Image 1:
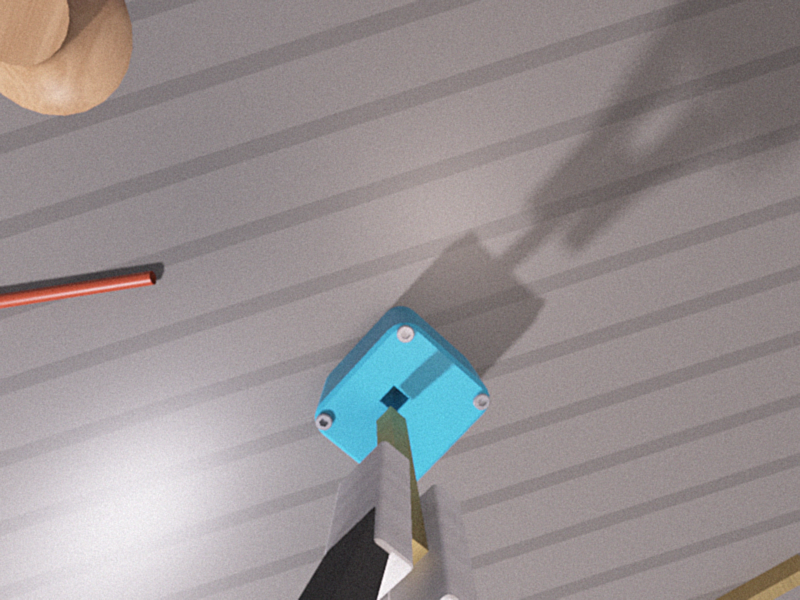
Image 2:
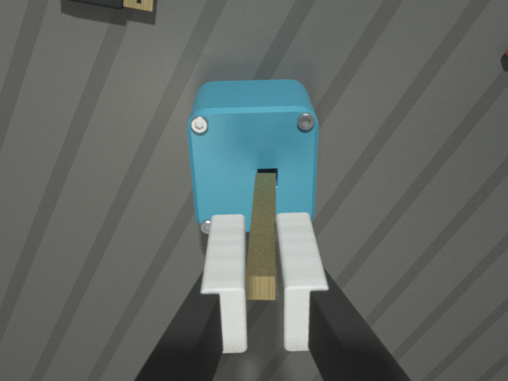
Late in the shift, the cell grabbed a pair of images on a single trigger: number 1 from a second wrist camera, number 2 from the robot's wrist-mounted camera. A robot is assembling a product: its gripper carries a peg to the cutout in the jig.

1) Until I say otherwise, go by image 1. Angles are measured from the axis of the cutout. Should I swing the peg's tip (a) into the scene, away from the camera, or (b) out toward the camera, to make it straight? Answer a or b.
a
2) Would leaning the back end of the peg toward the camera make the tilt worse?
No
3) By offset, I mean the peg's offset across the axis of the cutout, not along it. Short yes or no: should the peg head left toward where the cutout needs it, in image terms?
No
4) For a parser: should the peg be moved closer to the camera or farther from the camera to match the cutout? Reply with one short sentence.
It should be moved closer to the camera.
